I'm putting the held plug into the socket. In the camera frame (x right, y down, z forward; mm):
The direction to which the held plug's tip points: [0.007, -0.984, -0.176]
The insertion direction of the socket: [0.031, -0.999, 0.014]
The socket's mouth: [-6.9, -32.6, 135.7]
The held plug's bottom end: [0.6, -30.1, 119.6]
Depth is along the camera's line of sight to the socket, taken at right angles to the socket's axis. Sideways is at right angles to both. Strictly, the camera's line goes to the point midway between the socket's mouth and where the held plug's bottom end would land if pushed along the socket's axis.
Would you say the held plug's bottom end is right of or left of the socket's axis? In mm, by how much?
Right, 7 mm

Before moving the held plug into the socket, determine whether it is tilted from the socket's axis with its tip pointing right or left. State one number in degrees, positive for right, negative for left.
-2

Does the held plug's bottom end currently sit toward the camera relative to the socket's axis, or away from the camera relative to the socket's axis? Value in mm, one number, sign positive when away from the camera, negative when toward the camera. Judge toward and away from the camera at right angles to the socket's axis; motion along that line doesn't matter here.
-16

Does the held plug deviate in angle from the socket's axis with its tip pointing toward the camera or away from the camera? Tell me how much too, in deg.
Toward, 11 deg
